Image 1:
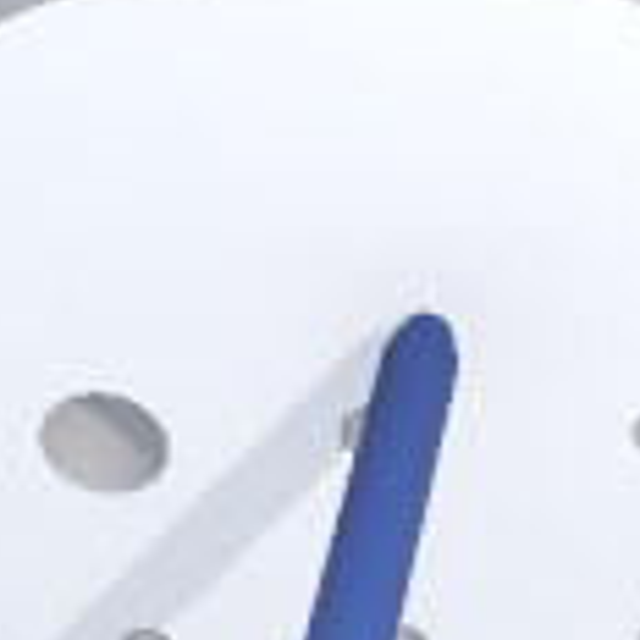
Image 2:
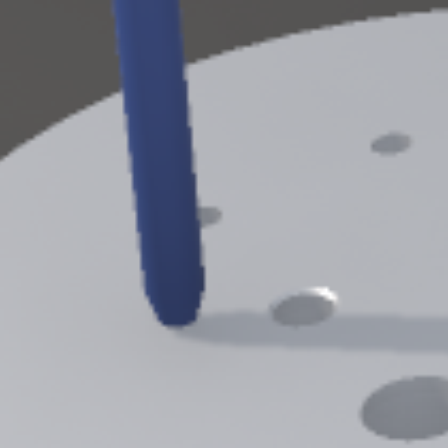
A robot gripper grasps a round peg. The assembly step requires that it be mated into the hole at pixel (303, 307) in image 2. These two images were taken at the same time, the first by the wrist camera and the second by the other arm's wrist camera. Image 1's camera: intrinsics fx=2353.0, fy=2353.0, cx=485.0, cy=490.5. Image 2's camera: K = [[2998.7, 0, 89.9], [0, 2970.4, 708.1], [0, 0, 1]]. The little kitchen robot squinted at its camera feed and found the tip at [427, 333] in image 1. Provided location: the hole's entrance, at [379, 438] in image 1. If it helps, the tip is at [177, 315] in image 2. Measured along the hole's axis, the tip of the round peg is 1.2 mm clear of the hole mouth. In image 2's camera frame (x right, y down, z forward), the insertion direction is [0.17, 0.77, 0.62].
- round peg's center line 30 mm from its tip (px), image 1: [356, 614]
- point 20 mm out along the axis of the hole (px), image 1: [356, 612]
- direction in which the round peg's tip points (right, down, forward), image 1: [0.13, -0.66, 0.74]
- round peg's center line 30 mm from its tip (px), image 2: [149, 38]
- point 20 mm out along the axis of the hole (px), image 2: [275, 120]
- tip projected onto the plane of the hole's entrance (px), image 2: [179, 326]
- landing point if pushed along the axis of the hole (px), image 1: [428, 323]
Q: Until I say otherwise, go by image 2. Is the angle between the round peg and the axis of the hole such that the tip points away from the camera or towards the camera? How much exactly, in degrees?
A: away, 4.1°
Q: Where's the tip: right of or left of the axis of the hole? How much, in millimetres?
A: left, 11.8 mm
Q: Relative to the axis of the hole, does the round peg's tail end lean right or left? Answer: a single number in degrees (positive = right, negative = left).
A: +3.7
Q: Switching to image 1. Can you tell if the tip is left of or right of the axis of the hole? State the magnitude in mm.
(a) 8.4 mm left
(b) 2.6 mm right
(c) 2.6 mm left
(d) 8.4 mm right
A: b
